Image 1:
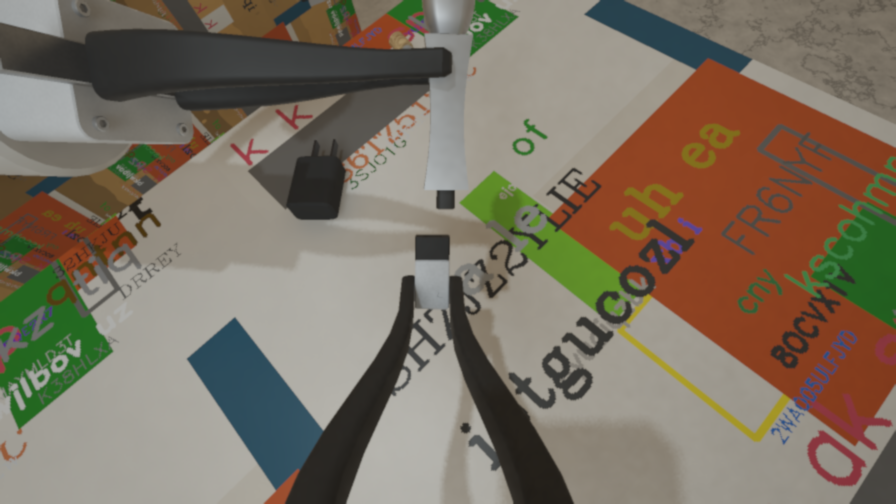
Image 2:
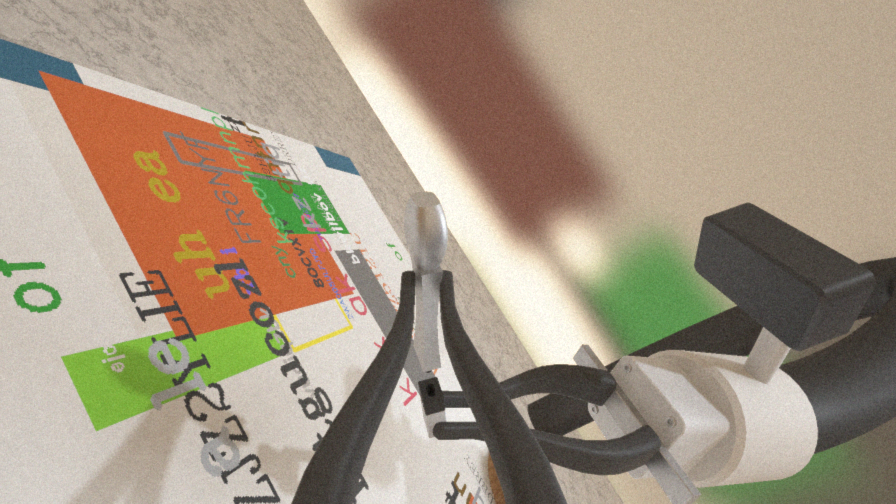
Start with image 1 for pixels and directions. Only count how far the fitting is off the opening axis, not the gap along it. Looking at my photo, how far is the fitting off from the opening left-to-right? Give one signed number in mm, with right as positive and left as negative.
+4.1 mm

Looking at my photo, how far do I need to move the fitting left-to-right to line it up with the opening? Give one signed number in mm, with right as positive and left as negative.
-4.1 mm

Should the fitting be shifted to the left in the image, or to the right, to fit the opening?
It should be shifted to the left.

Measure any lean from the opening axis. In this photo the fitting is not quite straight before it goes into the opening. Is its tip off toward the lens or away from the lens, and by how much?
Away from the lens, 4°
